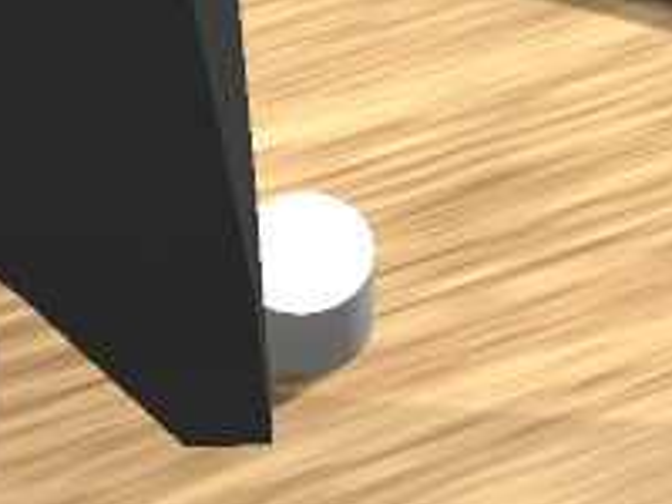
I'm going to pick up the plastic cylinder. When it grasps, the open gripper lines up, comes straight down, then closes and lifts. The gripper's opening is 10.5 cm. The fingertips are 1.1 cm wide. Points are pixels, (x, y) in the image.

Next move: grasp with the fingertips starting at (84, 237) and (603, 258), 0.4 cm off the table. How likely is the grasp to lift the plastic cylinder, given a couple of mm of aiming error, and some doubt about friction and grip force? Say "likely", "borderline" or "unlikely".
borderline
